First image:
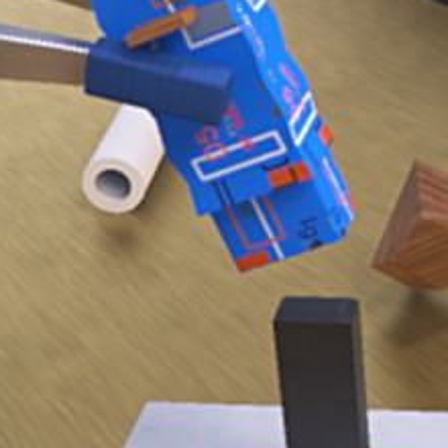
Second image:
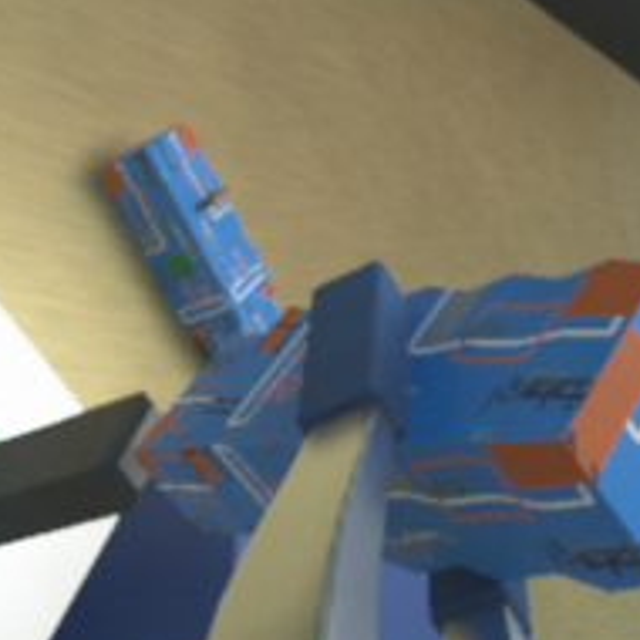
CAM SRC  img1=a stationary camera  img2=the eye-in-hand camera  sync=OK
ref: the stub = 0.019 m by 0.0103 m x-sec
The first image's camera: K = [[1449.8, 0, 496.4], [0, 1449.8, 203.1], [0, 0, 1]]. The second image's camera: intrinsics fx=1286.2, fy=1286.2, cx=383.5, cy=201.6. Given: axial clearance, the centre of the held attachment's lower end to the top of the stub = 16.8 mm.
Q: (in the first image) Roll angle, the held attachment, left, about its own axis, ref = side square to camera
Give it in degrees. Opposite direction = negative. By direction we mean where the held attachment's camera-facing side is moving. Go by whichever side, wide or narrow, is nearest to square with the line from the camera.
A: 22

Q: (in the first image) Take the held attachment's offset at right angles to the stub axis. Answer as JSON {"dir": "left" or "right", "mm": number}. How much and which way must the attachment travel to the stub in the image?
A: {"dir": "right", "mm": 2}

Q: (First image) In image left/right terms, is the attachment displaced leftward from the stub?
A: Yes

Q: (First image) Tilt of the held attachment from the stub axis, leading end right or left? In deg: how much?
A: 20 degrees right

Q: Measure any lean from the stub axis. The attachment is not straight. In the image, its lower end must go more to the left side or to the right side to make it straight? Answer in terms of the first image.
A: left

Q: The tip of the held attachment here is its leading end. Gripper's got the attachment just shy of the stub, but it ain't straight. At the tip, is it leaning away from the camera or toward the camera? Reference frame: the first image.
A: Toward

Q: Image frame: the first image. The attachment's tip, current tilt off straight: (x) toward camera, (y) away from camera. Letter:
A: x

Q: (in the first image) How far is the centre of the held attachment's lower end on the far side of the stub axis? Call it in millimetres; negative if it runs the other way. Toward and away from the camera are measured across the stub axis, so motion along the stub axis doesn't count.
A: 1

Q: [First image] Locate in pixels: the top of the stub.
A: (315, 303)

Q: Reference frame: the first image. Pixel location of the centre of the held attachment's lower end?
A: (299, 240)

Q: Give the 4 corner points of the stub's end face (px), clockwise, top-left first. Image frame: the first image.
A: (287, 295), (349, 297), (344, 311), (281, 309)

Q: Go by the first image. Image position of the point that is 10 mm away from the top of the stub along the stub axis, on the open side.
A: (312, 267)

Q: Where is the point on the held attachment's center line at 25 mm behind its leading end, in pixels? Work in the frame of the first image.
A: (252, 146)

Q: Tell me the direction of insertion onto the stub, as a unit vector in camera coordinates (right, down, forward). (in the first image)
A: [0.02, 0.88, 0.47]

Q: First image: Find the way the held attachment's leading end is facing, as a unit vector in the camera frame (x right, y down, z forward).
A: [0.37, 0.86, 0.35]

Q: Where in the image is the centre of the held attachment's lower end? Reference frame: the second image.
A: (217, 431)

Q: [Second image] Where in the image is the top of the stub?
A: (147, 446)

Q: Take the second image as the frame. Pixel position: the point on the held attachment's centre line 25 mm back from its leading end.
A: (313, 428)

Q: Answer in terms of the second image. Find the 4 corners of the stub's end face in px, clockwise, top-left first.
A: (154, 403), (174, 430), (140, 491), (118, 464)

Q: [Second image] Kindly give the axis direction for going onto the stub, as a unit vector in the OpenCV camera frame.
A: [-0.83, 0.32, 0.46]

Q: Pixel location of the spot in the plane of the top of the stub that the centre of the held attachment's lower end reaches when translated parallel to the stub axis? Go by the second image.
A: (139, 455)

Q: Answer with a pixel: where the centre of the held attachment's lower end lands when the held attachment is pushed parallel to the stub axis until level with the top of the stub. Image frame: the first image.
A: (305, 302)

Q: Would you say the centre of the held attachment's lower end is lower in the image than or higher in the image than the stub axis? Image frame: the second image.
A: lower
